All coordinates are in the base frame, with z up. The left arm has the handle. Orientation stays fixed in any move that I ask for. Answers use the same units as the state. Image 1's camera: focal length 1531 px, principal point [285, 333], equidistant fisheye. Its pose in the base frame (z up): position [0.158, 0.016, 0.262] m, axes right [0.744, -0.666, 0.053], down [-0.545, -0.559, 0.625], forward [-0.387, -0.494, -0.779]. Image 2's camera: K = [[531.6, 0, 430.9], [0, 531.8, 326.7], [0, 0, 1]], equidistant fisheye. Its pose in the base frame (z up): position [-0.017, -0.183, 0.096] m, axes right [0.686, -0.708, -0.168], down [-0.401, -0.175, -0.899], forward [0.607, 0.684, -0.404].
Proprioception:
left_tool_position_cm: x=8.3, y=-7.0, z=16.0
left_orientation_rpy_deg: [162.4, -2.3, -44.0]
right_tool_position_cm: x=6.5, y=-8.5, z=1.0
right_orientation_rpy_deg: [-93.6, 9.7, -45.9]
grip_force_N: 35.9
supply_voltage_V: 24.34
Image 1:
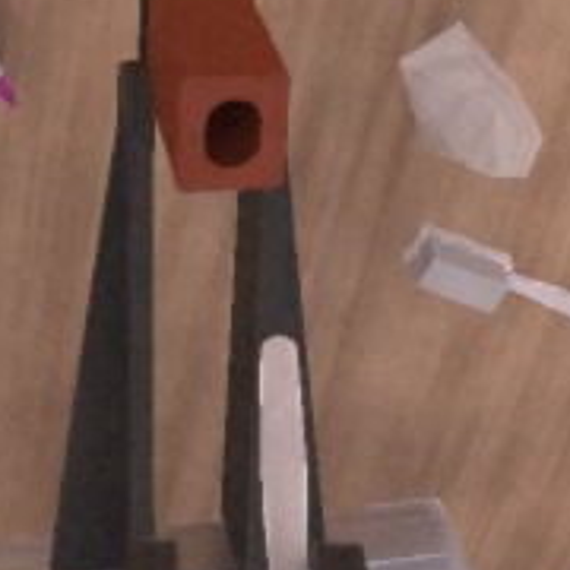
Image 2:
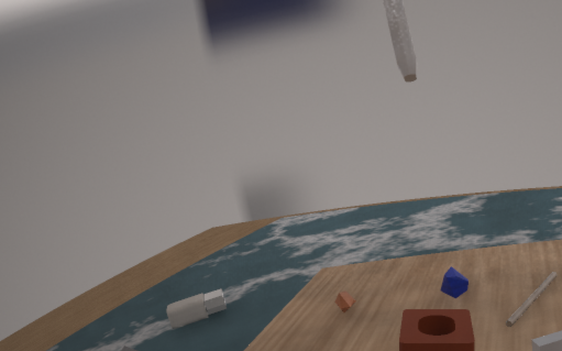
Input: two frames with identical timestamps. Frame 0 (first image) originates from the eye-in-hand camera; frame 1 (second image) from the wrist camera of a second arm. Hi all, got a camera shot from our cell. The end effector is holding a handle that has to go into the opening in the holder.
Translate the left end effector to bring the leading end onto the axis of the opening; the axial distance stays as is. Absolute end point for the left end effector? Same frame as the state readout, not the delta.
x=8.5, y=-7.7, z=15.9
